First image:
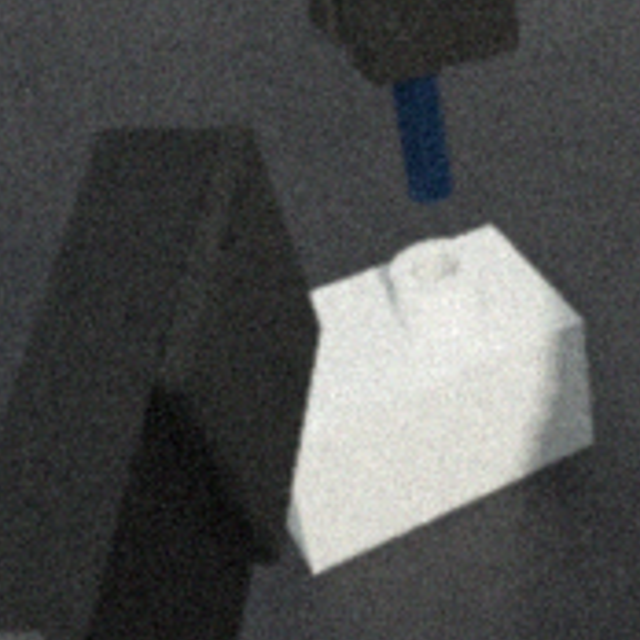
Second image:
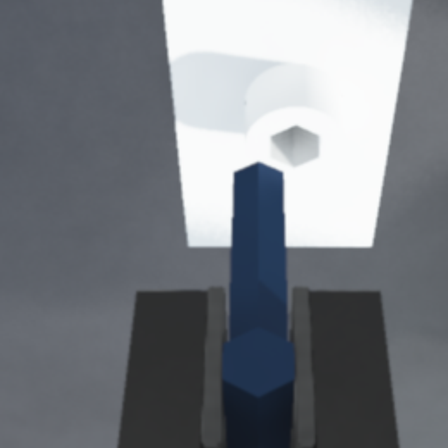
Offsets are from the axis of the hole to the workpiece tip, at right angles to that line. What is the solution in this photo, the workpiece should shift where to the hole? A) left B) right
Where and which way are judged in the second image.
B
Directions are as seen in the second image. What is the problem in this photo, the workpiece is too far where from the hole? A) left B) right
A
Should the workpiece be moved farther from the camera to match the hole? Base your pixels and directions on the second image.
Yes
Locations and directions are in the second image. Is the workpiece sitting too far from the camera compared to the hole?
No
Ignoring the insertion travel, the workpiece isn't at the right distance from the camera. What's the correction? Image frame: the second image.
Move it farther from the camera.
